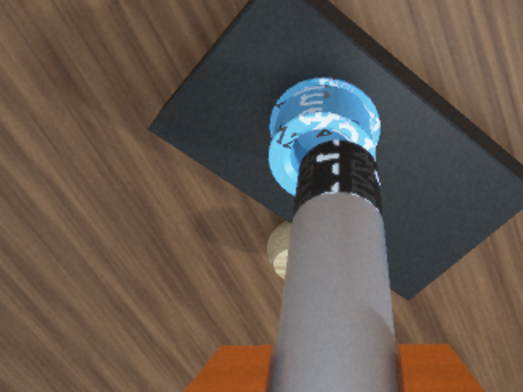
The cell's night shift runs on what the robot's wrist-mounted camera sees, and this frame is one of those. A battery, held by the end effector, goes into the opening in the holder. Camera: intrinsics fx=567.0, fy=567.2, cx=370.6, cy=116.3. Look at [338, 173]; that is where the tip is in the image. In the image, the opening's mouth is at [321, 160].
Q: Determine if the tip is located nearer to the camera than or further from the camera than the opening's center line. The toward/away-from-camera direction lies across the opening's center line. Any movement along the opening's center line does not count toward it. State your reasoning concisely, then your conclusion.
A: Tip at [338, 173], opening at [321, 160]
Gap along the axis ≈ 29.5 mm
Pushed straight in, it lands at [341, 113]
Its miss has a component of 48.2 px nearer to the camera
Scale that way ≈ 3.08 px/mm
Offset = 48.2 / 3.08 = 15.6 mm
=> nearer
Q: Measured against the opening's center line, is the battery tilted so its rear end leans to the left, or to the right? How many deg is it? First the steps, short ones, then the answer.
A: Tip at [338, 173]
50 mm back along its center line: [335, 358]
If it were straight, that would be at [329, 358]
The difference has a component of 6.3 px to the right
At about 6.63 px/mm, that's 6.3 / 6.63 = 1.0 mm
Its rear end leans asin(1.0 / 50) = 1° that way, so its tip points to the left
=> right, 1 deg
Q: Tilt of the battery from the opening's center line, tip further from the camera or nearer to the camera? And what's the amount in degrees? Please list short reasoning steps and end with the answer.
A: Tip at [338, 173]
50 mm back along its center line: [335, 358]
If it were straight, that would be at [329, 358]
The difference has a component of 0.5 px nearer to the camera
At about 4.54 px/mm, that's 0.5 / 4.54 = 0.1 mm
Its rear end leans asin(0.1 / 50) = 0° that way
=> 0 deg
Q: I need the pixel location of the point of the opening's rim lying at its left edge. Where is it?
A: [289, 158]
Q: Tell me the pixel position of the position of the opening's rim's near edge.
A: [323, 132]
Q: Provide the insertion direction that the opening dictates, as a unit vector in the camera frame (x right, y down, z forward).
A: [-0.02, -0.47, 0.88]
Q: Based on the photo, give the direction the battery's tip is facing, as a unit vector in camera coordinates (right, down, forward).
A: [-0.04, -0.47, 0.88]
